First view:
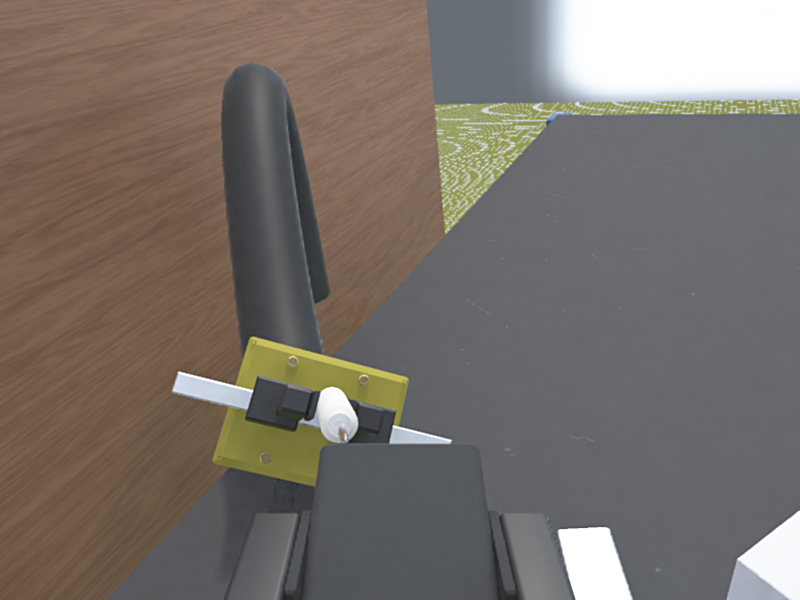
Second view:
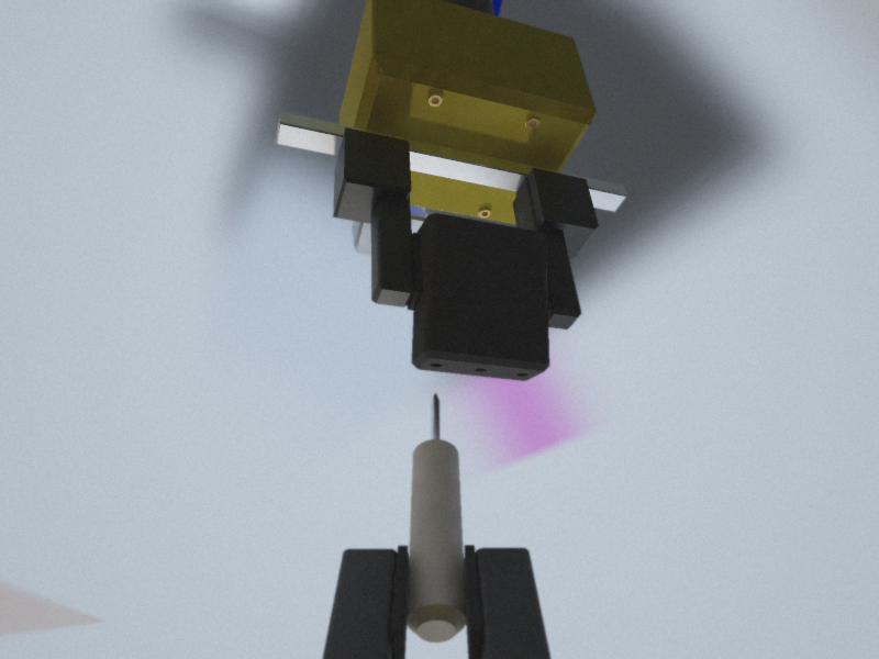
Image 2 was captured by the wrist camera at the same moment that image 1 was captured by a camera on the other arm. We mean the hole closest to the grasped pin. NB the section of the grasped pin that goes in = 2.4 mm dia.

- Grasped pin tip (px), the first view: (345, 441)
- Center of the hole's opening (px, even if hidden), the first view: (345, 462)
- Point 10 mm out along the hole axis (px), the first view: (348, 430)
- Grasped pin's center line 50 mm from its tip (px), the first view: (334, 410)
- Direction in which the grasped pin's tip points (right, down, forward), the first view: [0.17, -0.02, -0.99]
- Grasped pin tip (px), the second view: (435, 392)
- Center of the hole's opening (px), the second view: (436, 365)
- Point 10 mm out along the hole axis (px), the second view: (435, 400)
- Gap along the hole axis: 0.84 cm
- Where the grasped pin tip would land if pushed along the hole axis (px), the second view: (436, 363)
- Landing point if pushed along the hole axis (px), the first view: (343, 467)

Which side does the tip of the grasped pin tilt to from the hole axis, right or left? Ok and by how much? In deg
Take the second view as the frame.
Left, 1°

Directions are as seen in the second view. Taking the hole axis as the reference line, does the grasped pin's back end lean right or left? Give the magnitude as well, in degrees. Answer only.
Right, 1°

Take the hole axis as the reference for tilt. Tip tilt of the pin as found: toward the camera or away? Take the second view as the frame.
As found, the tip is tilted 38° away from the camera.

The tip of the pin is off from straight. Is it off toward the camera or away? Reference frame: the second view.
away

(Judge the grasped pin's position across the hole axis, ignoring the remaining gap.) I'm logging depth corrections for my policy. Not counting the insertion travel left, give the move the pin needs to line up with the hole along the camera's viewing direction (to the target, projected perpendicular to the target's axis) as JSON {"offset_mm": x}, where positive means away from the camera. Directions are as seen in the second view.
{"offset_mm": 2.3}

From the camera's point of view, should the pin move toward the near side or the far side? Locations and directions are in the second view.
Toward the far side.
